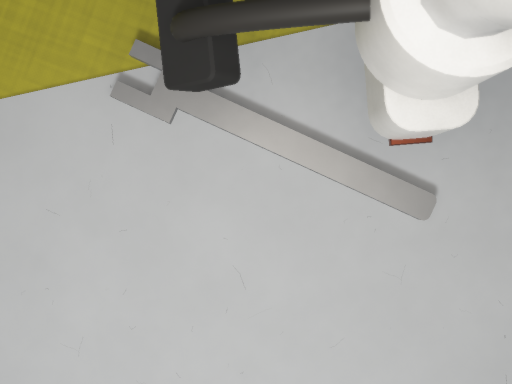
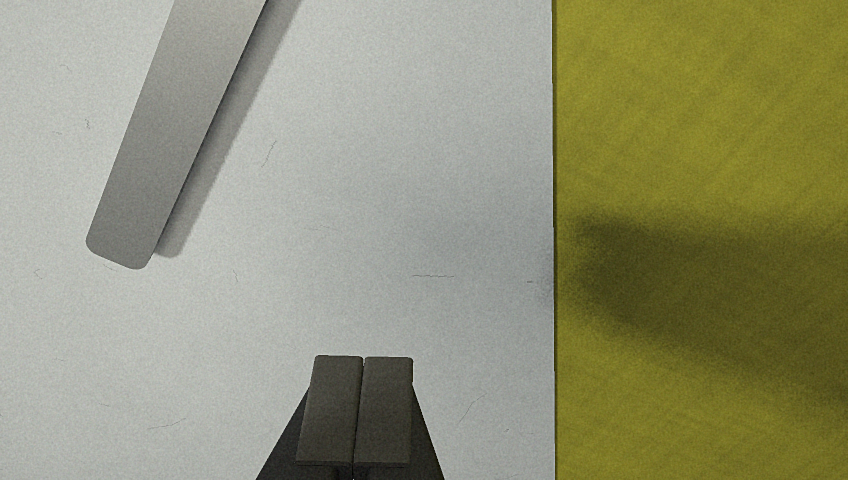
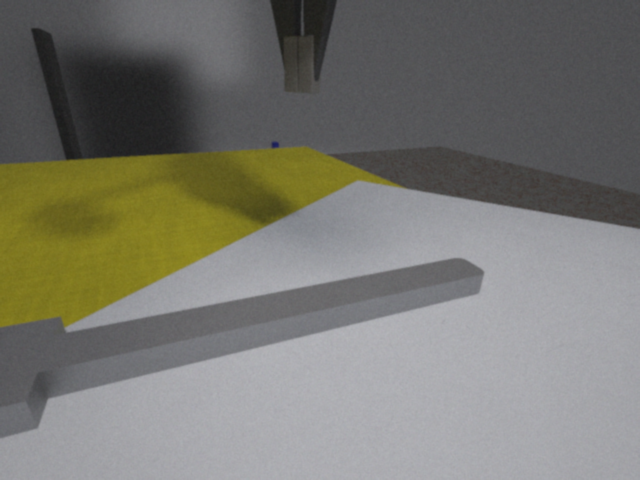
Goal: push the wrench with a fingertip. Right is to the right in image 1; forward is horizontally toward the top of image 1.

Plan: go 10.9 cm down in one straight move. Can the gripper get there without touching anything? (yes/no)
no
